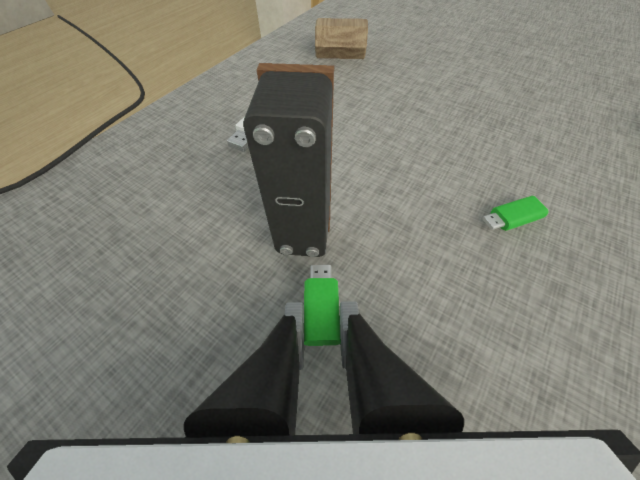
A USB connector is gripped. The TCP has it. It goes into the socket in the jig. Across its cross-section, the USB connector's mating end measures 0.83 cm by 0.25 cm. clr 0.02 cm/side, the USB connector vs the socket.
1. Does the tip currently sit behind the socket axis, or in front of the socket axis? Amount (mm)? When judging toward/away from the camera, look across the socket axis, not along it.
behind, 27 mm

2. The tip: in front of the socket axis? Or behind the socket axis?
behind

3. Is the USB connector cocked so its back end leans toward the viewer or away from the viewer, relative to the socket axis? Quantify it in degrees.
toward, 1 degree

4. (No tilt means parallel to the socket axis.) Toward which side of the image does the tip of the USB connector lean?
Left

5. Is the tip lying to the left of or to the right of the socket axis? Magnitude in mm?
right, 15 mm

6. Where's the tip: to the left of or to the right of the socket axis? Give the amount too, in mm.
right, 15 mm
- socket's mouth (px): [289, 201]
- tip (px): [320, 265]
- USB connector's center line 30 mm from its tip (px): [322, 342]
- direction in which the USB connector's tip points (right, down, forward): [-0.02, -0.83, 0.56]
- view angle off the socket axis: 50 degrees
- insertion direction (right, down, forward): [0.10, -0.83, 0.55]
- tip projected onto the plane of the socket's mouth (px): [322, 248]
